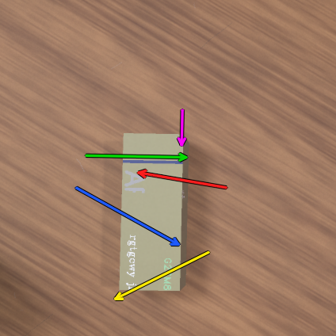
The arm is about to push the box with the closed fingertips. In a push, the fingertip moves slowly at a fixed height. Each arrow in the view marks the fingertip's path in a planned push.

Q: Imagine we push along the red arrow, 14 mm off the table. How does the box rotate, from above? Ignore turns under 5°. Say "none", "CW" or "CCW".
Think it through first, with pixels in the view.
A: The push goes from (226, 187) to (138, 172).
In the view, it goes mostly left.
The center of mass is at (155, 212).
The push's line passes above the center of mass.
Pushing left, above the center of mass, turns it counterclockwise.
Answer: CCW
